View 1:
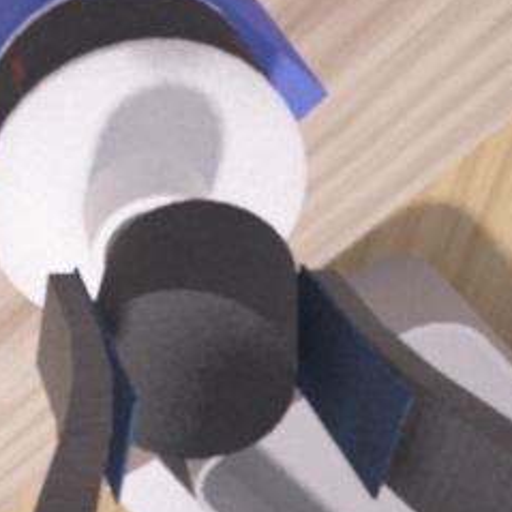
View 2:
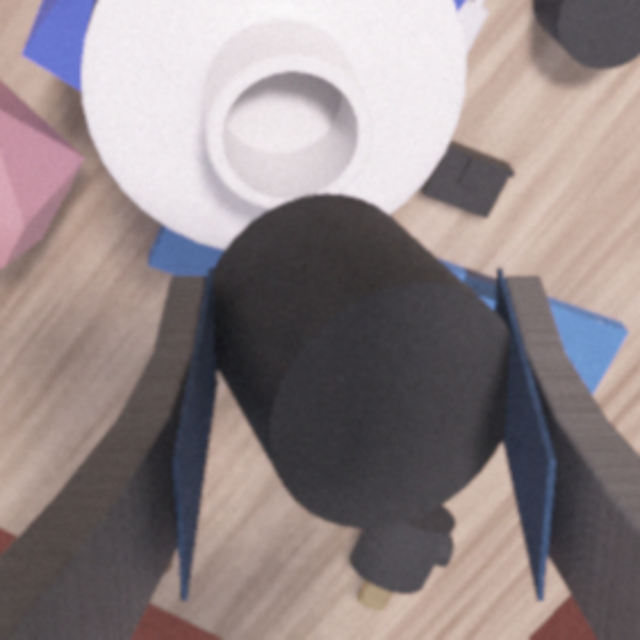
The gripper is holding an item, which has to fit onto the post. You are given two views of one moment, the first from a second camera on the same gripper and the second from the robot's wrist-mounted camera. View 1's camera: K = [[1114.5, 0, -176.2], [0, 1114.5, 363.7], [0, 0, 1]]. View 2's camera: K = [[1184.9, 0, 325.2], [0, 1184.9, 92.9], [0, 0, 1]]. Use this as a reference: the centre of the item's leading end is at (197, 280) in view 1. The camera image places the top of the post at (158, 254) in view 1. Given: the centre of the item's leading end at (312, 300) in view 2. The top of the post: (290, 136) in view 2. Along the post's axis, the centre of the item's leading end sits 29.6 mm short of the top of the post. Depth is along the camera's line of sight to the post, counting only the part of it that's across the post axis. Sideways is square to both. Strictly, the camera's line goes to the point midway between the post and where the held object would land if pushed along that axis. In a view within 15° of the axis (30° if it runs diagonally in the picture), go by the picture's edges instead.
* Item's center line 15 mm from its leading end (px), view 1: (190, 330)
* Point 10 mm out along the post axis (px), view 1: (166, 280)
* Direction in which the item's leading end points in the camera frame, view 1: [0.33, -0.57, 0.75]
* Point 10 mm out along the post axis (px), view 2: (297, 161)
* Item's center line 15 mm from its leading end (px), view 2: (355, 353)
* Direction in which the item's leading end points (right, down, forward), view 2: [-0.36, -0.28, 0.89]
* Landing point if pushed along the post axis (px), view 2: (291, 204)
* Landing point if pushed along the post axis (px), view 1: (169, 200)

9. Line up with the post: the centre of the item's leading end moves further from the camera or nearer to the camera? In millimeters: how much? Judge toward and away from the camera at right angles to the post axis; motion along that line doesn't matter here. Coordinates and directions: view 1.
10.4 mm further

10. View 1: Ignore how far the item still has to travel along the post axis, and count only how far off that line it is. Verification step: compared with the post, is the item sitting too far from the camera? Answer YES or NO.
NO
